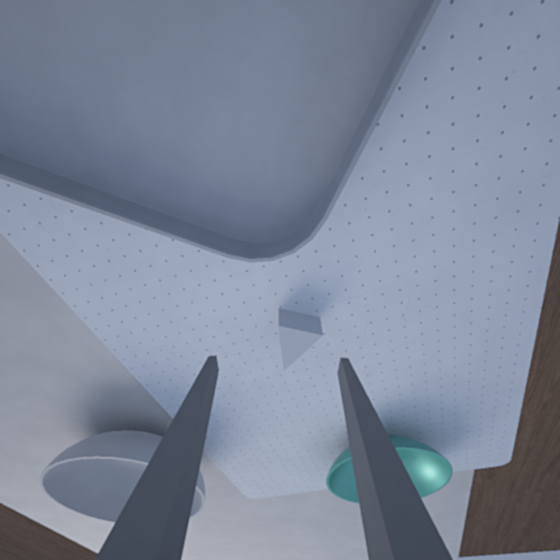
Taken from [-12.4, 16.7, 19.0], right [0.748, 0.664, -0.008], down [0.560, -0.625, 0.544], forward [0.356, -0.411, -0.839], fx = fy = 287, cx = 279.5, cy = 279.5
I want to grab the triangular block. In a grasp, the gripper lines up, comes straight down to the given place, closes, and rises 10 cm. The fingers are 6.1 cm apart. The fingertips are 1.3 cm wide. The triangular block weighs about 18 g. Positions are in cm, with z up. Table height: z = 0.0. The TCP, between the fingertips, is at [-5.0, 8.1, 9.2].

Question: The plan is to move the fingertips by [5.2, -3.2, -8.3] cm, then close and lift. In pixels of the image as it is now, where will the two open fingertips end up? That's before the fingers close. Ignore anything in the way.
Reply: [264, 333] and [335, 334]

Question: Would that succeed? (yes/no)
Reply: yes

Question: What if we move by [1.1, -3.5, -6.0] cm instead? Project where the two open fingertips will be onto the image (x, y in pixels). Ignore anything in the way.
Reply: [217, 330] and [299, 331]

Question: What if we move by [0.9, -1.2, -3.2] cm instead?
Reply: [227, 338] and [325, 340]
